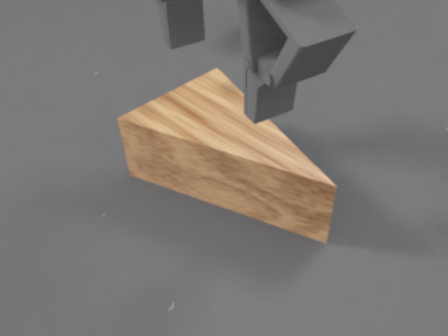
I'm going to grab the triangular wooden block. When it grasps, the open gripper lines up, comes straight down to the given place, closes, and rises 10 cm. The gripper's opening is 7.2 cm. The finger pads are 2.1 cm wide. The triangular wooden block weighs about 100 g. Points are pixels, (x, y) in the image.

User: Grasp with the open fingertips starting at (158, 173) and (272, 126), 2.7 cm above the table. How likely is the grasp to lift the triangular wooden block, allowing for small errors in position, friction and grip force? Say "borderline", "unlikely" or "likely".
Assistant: likely
